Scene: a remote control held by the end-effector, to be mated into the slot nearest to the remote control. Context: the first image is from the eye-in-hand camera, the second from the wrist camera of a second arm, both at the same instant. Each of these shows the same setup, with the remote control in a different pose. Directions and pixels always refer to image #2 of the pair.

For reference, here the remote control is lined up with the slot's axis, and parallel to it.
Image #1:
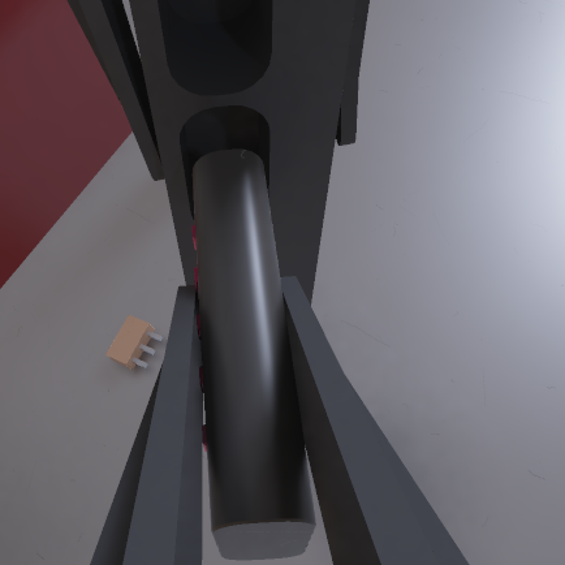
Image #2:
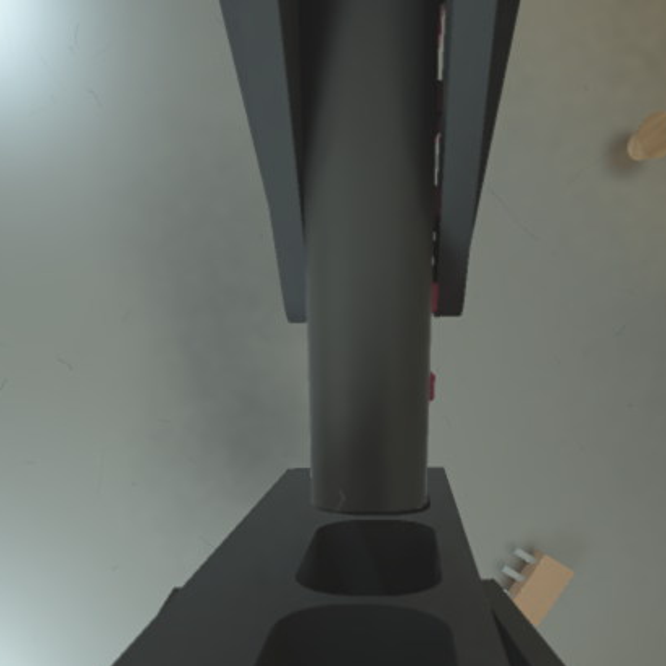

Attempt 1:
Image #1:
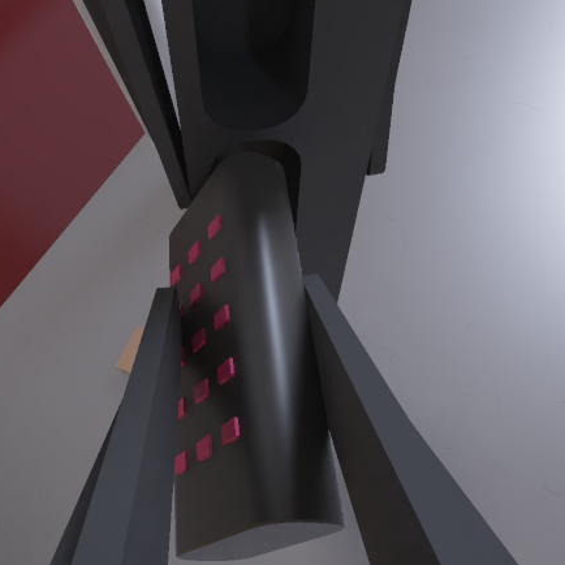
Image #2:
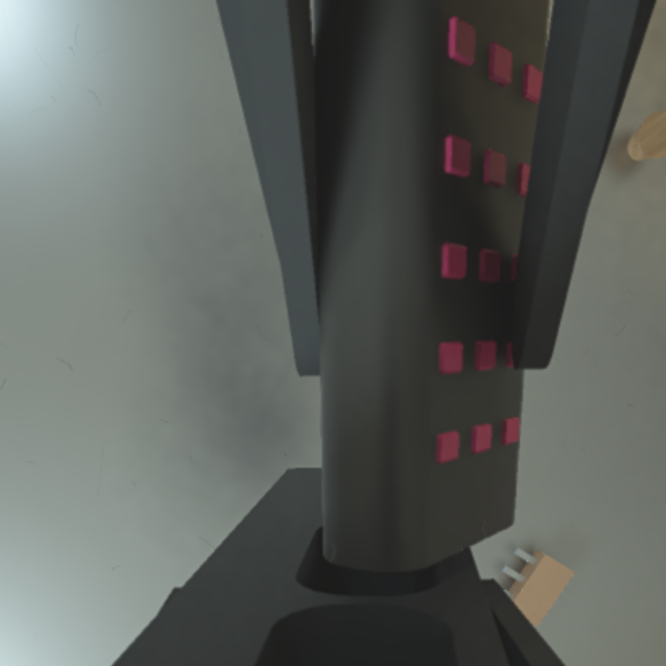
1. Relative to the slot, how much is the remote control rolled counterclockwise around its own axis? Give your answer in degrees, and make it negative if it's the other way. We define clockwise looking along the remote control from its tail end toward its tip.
-32

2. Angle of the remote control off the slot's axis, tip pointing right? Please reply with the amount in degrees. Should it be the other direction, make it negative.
0

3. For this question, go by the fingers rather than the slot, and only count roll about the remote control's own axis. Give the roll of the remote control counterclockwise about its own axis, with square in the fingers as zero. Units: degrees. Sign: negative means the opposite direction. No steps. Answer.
-32
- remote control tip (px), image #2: (425,538)
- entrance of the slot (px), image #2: (371,551)

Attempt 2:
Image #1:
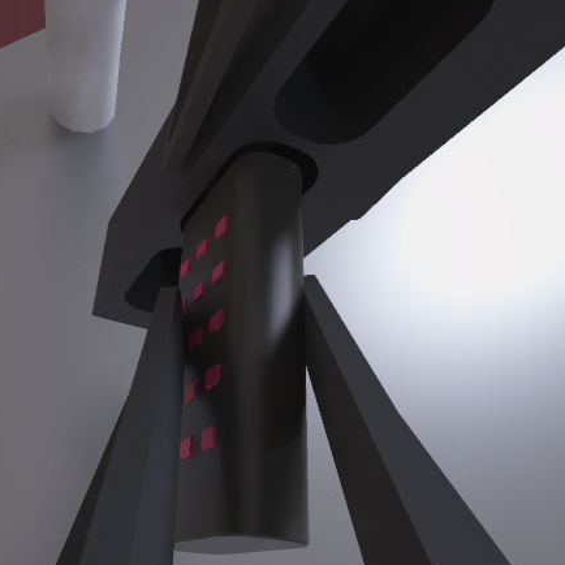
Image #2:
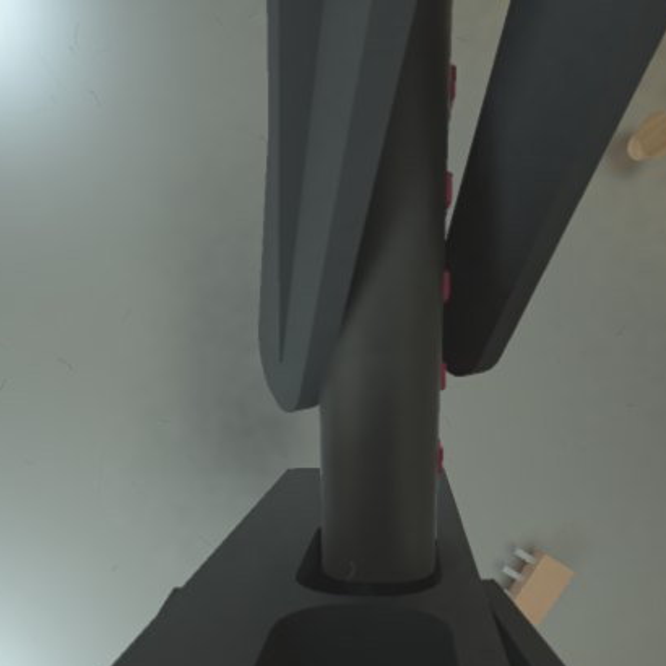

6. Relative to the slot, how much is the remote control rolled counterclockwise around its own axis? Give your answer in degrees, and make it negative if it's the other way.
0

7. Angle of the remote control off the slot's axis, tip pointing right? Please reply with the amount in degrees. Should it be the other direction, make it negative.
0

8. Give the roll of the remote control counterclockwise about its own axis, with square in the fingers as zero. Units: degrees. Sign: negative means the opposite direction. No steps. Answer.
-30
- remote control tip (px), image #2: (380,545)
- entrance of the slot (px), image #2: (371,551)
